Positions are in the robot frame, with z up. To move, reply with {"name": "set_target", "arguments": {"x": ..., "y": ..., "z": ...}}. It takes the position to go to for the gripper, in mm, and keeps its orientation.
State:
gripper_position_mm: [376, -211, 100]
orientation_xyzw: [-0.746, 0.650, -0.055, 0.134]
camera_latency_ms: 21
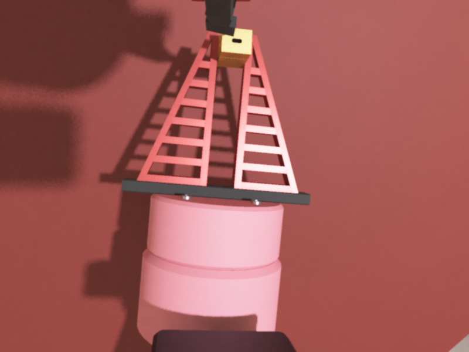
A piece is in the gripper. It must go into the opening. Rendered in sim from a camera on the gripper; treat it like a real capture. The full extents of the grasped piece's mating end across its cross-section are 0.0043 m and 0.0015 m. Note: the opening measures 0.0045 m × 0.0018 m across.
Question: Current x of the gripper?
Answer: 376
